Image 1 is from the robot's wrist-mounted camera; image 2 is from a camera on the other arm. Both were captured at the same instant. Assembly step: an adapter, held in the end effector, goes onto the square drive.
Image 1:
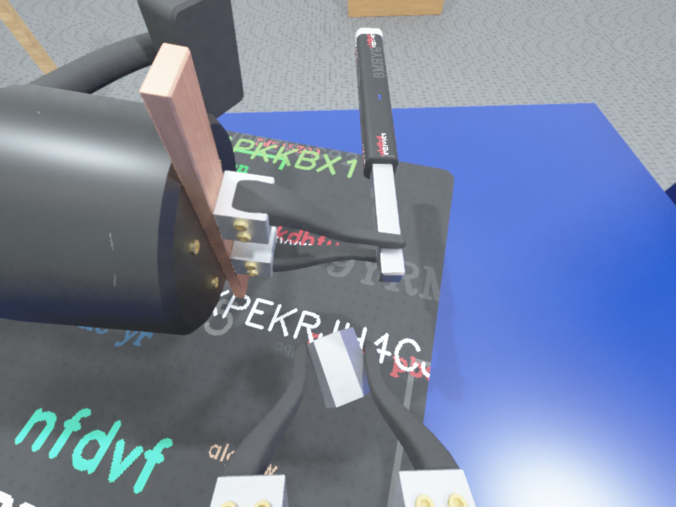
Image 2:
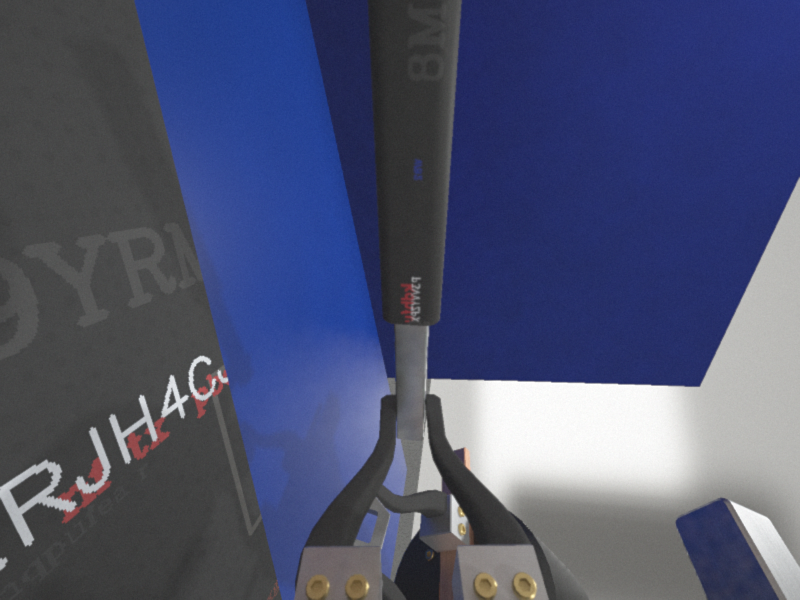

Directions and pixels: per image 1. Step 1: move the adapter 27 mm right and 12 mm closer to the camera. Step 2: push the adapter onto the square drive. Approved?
Not yet. Swing the adapter's tail end 19° left and 8° closer to the camera, pivoting on its leading end. Roll it 9° clockwise, as seen from its tail end. Then make that move, and push it straight on.
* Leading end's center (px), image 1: x=329, y=336
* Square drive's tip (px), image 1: x=391, y=278
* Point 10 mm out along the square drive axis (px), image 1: x=394, y=302
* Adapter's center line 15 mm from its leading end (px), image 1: x=342, y=372
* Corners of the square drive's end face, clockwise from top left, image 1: x=383, y=275, x=403, y=274, x=399, y=282, x=380, y=282
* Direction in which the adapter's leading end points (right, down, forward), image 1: [-0.36, -0.89, 0.30]
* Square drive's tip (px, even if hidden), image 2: x=410, y=430
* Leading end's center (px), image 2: x=360, y=522
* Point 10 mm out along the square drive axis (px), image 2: x=410, y=445
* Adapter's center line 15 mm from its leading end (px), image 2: x=362, y=524
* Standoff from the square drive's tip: 20 mm
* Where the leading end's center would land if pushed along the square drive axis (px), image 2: x=356, y=494
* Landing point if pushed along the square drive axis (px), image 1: x=328, y=291

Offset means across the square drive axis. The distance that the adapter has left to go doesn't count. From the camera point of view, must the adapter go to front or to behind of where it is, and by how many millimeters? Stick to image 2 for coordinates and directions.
To behind, 22 mm

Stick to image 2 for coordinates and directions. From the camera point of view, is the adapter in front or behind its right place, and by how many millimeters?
In front, 22 mm

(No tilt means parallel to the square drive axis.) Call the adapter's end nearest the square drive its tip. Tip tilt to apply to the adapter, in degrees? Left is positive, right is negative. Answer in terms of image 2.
+2°

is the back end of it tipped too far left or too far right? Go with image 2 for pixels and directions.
left

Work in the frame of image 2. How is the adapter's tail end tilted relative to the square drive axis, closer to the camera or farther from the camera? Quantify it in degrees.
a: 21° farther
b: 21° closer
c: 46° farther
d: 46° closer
a
